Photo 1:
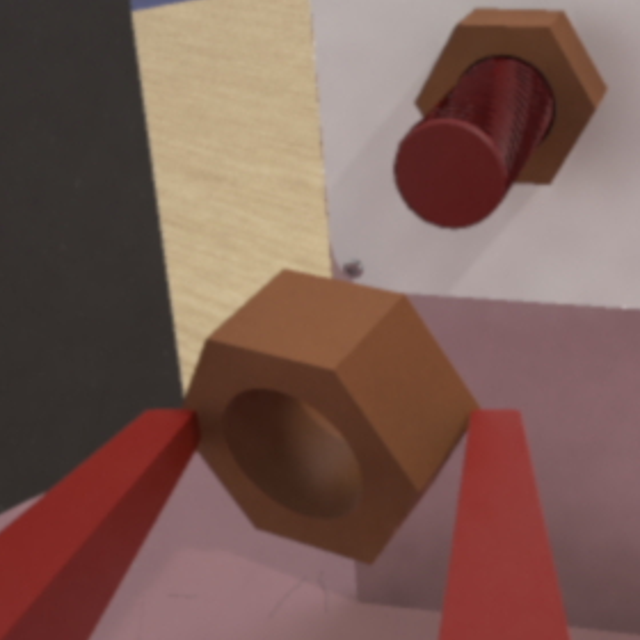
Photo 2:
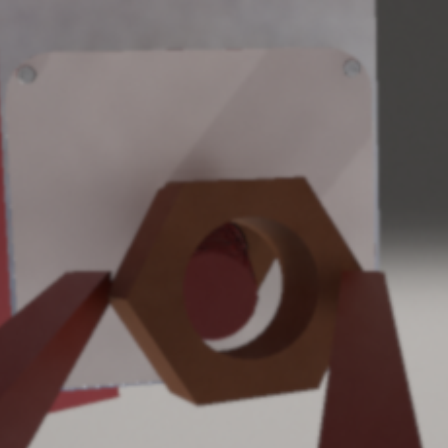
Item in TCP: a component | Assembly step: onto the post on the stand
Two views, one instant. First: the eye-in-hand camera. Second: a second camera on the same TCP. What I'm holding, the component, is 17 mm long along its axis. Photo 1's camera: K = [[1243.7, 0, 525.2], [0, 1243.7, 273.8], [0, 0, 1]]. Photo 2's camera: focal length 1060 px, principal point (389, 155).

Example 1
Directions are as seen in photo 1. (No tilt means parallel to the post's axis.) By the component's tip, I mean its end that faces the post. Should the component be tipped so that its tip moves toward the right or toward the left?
Its tip should move toward the left.
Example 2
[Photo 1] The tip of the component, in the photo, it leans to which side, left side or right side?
right
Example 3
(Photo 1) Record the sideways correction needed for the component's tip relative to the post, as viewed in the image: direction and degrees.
Left, 14°
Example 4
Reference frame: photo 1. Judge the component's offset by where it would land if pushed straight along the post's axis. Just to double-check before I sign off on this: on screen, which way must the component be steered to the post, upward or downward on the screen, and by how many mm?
Upward, 13.4 mm
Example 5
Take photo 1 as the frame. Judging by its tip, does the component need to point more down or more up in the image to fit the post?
down
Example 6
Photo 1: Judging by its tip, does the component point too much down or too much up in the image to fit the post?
up
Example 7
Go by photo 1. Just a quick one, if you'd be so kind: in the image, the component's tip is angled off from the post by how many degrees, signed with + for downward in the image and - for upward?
-11°
